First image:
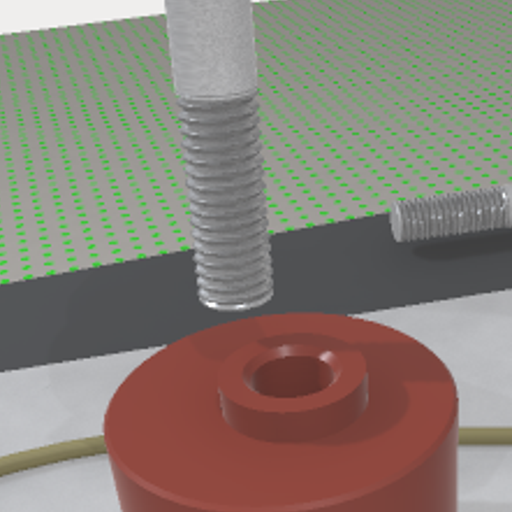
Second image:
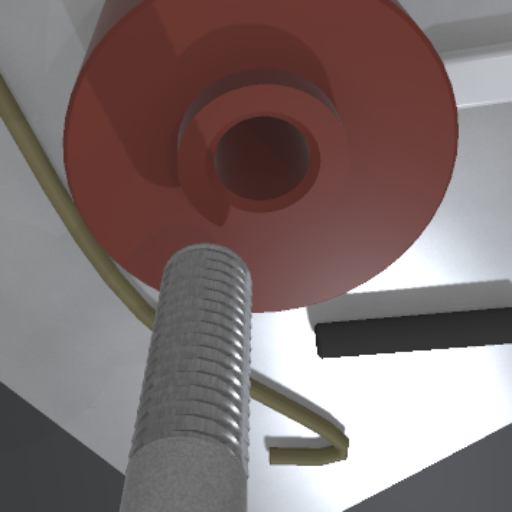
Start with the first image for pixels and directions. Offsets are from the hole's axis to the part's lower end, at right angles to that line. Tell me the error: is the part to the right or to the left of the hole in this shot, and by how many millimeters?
To the left, 11.7 millimeters

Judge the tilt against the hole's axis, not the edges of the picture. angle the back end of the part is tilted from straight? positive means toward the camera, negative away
-3.9°

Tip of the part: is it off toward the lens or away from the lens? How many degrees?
Toward the lens, 3.9°

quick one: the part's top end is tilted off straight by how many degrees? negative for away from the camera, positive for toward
-3.9°

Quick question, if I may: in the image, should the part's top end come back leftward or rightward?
It should come back 1.9° leftward.

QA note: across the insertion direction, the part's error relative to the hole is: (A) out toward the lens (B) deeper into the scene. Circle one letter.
B

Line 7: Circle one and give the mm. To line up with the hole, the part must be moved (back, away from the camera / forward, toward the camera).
Forward, toward the camera, 23.0 mm
